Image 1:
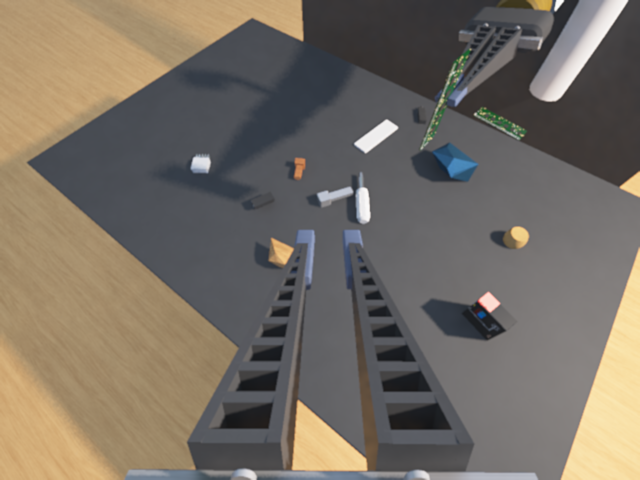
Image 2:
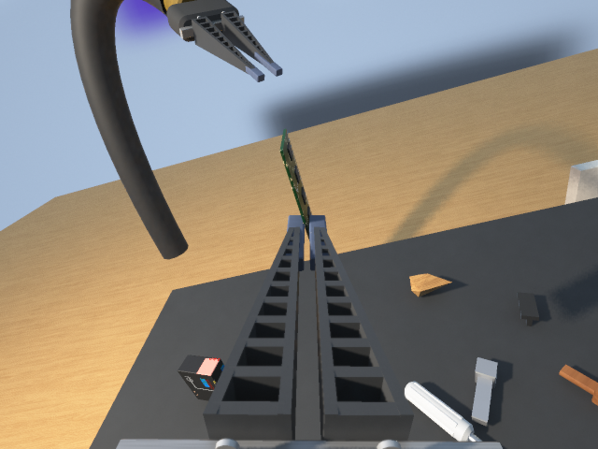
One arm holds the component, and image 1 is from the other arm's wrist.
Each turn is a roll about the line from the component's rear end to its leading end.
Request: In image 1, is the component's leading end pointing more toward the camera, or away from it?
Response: Toward

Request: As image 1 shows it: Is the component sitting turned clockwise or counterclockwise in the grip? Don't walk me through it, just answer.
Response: Clockwise
